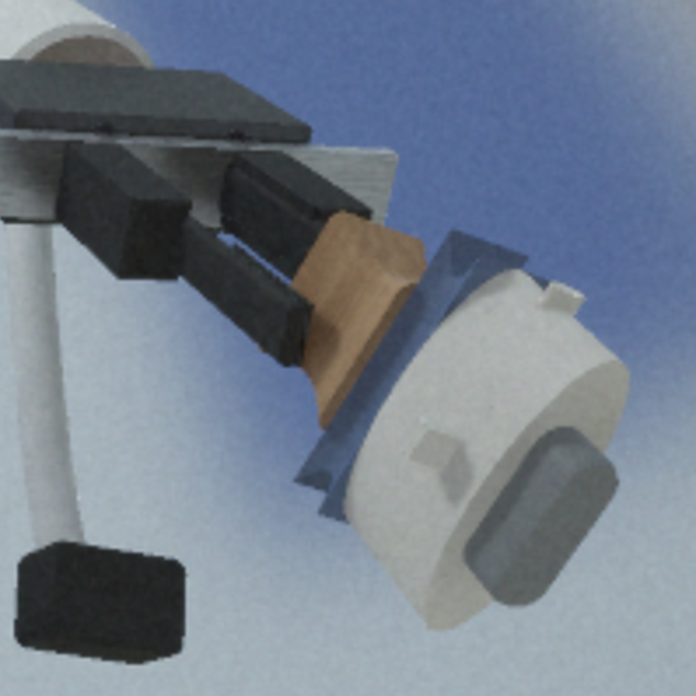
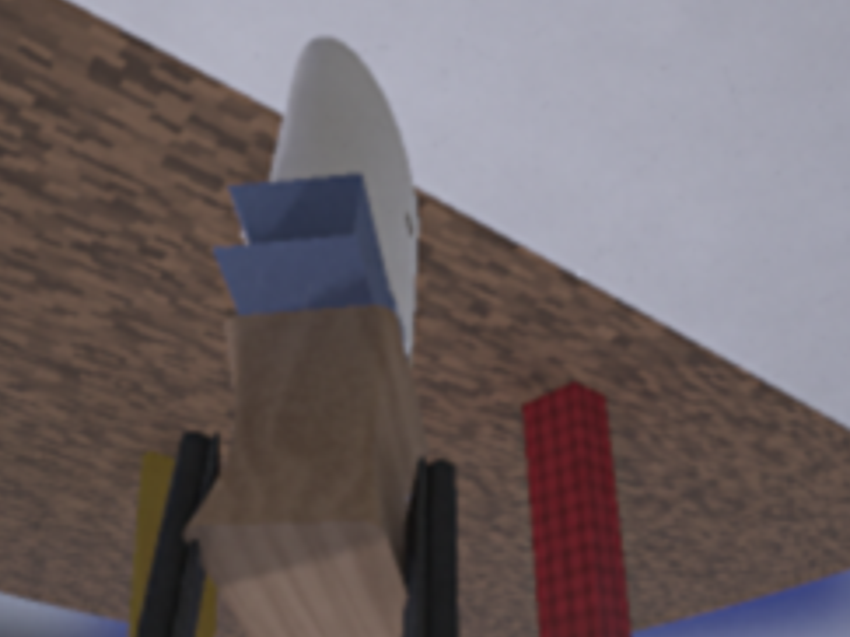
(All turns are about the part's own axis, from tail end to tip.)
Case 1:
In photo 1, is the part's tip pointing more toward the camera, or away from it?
toward

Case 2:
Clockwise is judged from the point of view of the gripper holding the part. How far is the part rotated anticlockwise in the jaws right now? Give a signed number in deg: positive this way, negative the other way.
16.3

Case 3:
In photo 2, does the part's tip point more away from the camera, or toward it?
away
